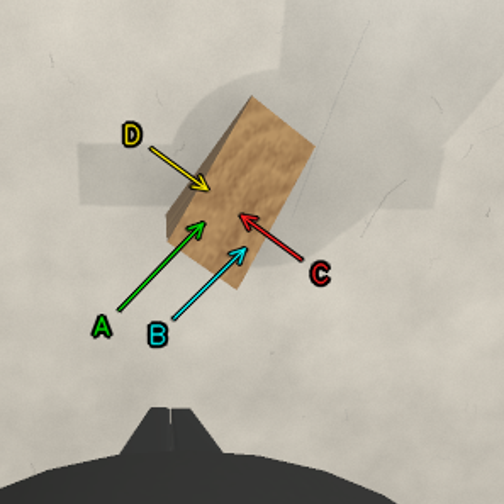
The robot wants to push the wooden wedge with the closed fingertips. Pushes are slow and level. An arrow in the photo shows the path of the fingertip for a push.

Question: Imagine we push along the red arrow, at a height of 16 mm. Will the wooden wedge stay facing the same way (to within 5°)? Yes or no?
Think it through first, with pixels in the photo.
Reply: The push goes from [301, 259] to [241, 216].
In the photo, it goes mostly left.
The center of mass is at [229, 204].
The push's line passes through the center of mass.
Pushing left, through the center of mass, slides it with almost no turn.
Answer: Yes
